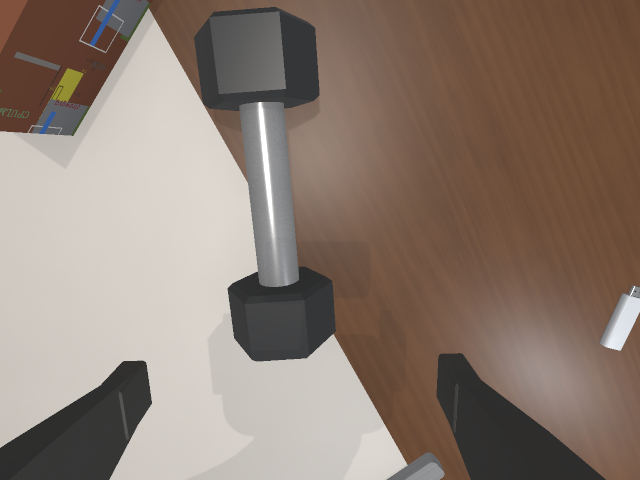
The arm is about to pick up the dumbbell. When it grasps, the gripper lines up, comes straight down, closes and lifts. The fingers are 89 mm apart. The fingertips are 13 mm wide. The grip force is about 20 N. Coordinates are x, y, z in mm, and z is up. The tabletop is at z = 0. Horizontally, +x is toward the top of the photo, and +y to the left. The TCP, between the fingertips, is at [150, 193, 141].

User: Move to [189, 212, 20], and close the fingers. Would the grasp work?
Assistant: Yes.

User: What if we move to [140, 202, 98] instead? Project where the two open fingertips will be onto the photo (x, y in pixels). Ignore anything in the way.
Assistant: [173, 344] and [382, 339]
